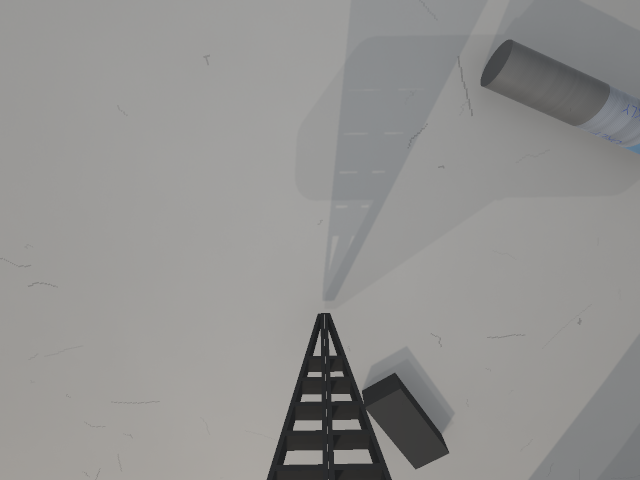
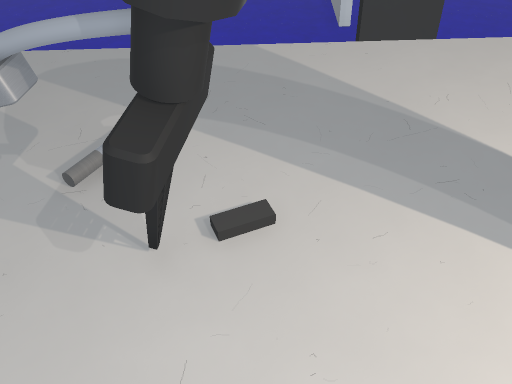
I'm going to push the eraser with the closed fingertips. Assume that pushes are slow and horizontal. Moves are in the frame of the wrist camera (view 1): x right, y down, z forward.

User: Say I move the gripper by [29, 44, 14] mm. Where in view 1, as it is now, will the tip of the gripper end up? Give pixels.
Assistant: [380, 397]

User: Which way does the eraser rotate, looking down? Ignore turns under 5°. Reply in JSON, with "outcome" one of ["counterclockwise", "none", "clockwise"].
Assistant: {"outcome": "none"}

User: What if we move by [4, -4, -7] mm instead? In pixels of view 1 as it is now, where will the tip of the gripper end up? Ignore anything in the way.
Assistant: [332, 313]

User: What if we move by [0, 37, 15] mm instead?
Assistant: [323, 383]
